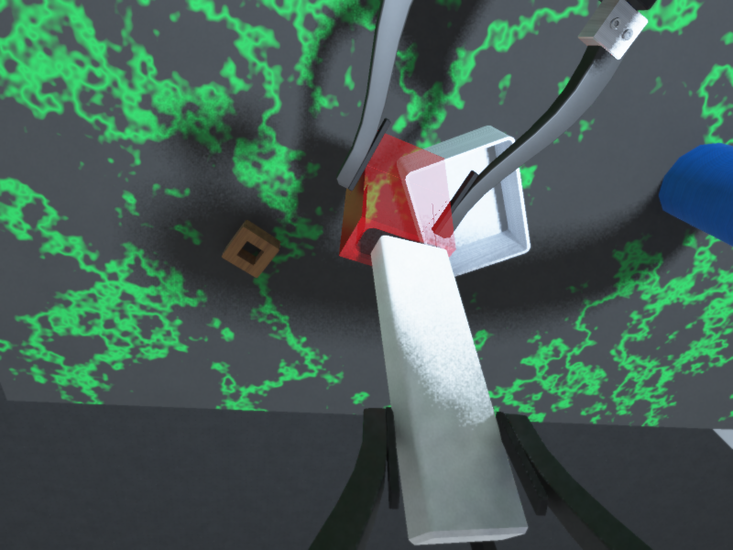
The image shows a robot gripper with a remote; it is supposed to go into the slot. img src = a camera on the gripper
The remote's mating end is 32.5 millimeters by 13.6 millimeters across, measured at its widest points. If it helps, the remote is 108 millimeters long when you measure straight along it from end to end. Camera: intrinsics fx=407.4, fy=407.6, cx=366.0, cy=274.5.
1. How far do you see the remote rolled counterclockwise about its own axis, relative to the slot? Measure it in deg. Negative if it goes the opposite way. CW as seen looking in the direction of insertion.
1

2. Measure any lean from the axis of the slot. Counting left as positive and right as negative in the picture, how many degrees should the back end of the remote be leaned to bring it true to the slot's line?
8°

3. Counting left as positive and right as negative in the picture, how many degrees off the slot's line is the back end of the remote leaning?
-8°

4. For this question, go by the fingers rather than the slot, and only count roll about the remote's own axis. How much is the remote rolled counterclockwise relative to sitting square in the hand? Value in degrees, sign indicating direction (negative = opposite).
-21

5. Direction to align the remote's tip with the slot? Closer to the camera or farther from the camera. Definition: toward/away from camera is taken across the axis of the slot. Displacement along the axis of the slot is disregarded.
farther

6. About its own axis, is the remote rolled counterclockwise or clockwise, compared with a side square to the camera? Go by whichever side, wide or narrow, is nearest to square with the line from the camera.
clockwise

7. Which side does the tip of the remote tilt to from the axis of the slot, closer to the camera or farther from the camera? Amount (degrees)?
0°
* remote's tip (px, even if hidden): (408, 250)
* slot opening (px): (396, 252)
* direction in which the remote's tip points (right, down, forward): [-0.09, -0.77, 0.63]
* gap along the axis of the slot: 5.4 mm
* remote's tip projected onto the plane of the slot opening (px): (408, 241)
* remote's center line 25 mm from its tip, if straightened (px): (409, 296)
